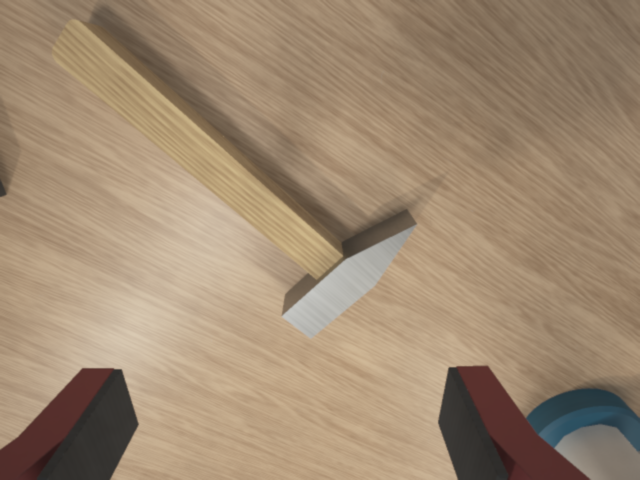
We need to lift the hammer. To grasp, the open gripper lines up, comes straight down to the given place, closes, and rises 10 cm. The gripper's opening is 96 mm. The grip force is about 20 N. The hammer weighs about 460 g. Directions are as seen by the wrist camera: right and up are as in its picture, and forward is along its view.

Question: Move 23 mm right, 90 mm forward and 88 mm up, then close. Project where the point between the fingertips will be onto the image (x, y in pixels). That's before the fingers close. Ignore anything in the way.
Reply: [342, 169]

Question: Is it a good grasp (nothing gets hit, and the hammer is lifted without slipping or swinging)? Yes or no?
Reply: No
